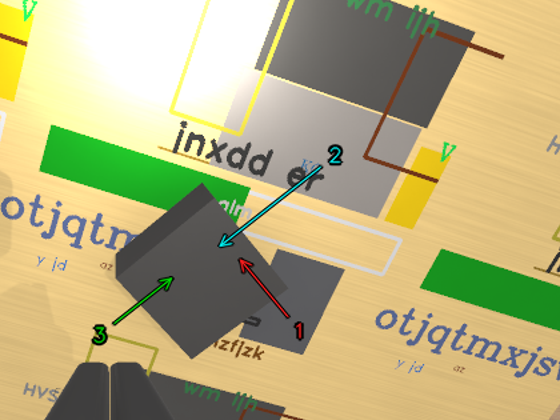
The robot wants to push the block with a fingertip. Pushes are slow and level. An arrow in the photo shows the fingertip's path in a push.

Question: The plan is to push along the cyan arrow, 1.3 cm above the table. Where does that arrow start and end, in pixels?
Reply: From (320, 167) to (220, 245)

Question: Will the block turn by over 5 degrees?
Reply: No.
